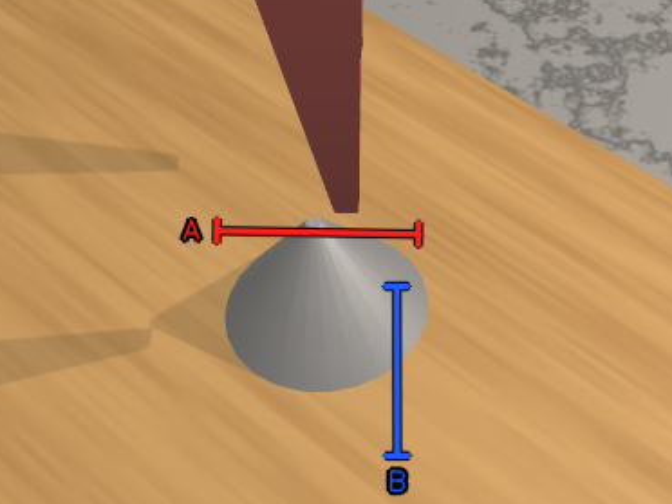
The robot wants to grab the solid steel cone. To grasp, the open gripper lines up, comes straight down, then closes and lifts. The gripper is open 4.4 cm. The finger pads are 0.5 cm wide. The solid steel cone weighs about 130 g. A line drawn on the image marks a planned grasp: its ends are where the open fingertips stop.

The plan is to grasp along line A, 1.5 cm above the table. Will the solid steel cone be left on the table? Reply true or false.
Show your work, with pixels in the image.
Open fingertips: (216, 230) and (418, 234)
Way in: clear.
The fingers overlap it by 0.7 cm from their tips.
They meet a corner or a slope.
That's too steep for friction to hold.
Answer: true
